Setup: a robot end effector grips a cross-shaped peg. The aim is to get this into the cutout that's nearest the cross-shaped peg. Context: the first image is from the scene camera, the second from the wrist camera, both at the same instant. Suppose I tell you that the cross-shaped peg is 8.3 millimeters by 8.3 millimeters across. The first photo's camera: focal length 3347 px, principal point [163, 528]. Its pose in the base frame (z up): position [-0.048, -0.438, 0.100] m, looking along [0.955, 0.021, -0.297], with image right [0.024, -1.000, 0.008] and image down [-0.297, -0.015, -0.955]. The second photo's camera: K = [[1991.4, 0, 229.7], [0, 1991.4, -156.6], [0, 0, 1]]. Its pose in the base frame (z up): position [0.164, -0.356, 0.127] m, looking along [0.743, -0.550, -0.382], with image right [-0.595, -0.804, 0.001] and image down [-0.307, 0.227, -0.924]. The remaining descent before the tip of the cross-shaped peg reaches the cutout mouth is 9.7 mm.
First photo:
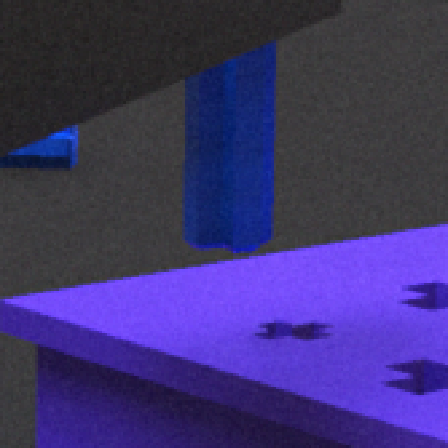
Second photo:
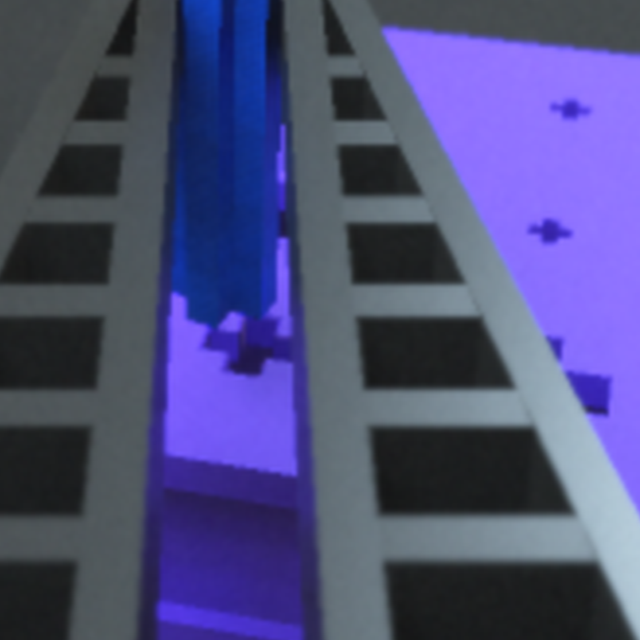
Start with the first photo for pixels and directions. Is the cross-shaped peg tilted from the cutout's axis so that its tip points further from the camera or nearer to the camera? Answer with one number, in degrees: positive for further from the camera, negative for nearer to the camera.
0
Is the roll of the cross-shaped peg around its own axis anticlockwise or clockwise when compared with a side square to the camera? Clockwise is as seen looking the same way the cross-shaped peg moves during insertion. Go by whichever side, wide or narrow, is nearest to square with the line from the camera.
anticlockwise
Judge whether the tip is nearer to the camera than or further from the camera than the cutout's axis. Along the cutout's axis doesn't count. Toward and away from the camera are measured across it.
nearer
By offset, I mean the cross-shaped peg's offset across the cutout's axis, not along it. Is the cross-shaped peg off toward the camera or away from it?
toward
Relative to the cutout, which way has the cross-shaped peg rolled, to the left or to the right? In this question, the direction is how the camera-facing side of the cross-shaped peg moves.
left
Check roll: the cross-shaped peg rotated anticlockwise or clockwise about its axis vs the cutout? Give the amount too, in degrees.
clockwise, 13°
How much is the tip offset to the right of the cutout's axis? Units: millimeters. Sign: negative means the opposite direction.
-6.4
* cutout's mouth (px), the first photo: [291, 329]
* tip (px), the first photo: [227, 244]
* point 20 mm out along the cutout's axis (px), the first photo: [295, 133]
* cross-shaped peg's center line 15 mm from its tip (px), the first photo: [230, 94]
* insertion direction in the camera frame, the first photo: [-0.01, 0.95, 0.30]
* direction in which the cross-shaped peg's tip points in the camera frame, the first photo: [-0.01, 0.95, 0.30]
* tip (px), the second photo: [223, 302]
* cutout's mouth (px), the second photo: [252, 343]
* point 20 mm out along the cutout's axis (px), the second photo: [253, 146]
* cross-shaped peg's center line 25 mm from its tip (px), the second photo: [226, 34]
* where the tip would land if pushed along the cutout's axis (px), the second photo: [224, 398]
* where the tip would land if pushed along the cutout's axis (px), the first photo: [226, 339]
